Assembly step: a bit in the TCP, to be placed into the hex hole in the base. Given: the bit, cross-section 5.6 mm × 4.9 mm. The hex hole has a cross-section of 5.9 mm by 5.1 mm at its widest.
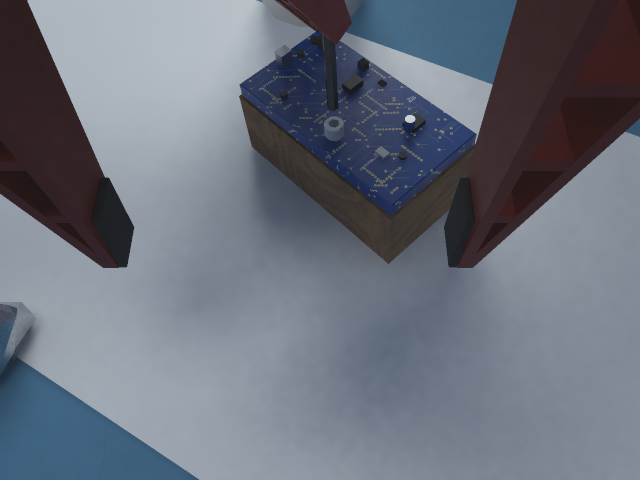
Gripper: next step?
Twist the bit 2° clockwise, as seen from its top. Then push it straight in.
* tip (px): (332, 107)
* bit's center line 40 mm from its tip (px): (328, 43)
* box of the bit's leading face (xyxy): [327, 103, 338, 111]
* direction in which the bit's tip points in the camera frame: [0.06, 0.50, 0.87]
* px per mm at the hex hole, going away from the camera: 1.5
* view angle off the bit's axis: 42°
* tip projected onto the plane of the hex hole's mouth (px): (334, 123)
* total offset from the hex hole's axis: 0.1 mm
